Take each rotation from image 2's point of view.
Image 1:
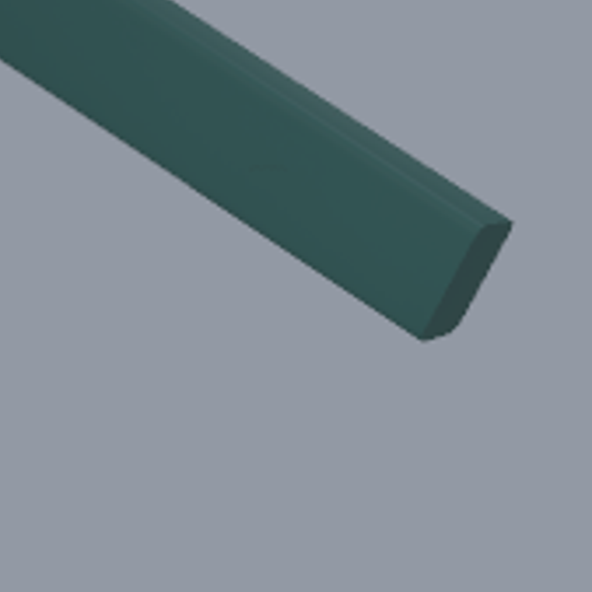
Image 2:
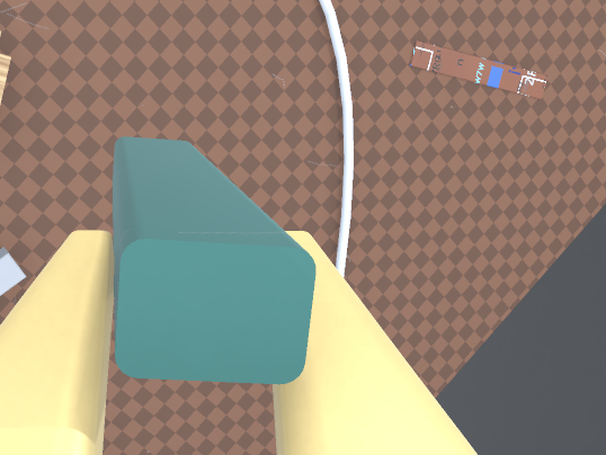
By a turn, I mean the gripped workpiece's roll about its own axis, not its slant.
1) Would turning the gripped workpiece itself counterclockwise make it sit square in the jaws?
Yes
